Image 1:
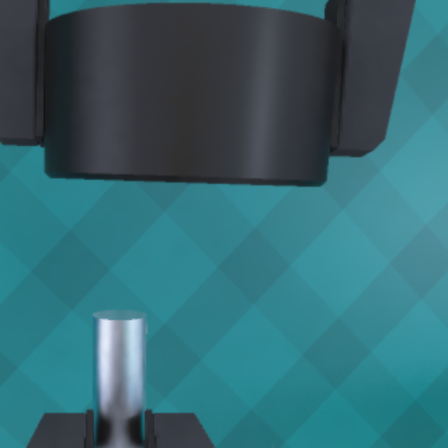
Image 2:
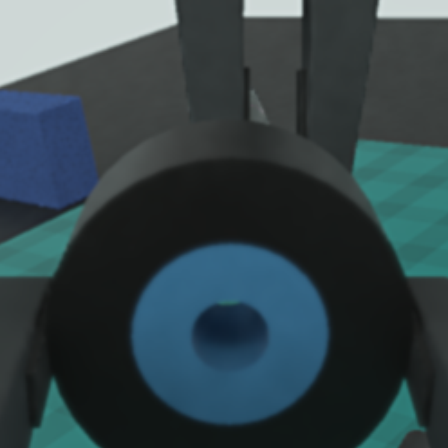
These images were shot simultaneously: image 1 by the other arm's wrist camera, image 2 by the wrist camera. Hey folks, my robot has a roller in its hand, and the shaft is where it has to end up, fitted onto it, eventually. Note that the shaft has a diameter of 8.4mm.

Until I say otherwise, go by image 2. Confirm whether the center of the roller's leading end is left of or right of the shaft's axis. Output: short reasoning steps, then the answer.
Leading end at [227, 273], shaft at [283, 245]
Gap along the axis ≈ 20.2 mm
Pushed straight on, it lands at [221, 229]
Its miss has a component of 56.6 px left
Scale that way ≈ 6.75 px/mm
Offset = 56.6 / 6.75 = 8.4 mm
Answer: left
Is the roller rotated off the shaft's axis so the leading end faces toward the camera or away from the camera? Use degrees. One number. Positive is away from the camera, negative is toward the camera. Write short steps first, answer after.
If it were straight, the roller would be seen about 19° from end-on
It's seen about 20° from end-on
Its tail end leans 20 - 19 = 1° away from the camera, so its leading end points toward the camera
Answer: -1
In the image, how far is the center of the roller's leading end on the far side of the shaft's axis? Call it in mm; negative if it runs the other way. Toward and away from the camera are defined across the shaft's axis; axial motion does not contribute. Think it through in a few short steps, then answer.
Image 2: leading end at [227, 273], shaft at [283, 245]
Image 1: leading end at [183, 182], shaft at [119, 314]
Let g be the gap along the axis, d the offset away from image 2's camera, and s the offset to the right in image 2
s ≈ -8.4 mm
In image 2 it looks 1.3 mm out along the axis: 0.31 g + 0.95 d + 0.08 s = 1.3
In image 1 it looks 19.3 mm out along the axis: 0.98 g + 0.19 d - 0.05 s = 19.3
Solving: g = 20.1 mm, d = -4.5 mm
Answer: -4.5
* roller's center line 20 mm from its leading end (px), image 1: [191, 34]
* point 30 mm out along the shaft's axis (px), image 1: [120, 111]
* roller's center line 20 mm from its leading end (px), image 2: [230, 336]
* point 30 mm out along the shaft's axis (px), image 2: [306, 318]
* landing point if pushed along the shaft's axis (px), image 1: [179, 318]
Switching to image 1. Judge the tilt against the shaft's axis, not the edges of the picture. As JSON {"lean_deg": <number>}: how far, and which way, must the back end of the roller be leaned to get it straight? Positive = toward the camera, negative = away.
{"lean_deg": 2}
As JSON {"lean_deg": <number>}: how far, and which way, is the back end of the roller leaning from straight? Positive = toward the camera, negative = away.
{"lean_deg": -2}
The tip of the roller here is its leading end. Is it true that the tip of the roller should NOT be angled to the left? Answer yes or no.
yes
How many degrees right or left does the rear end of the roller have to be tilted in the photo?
2° left.
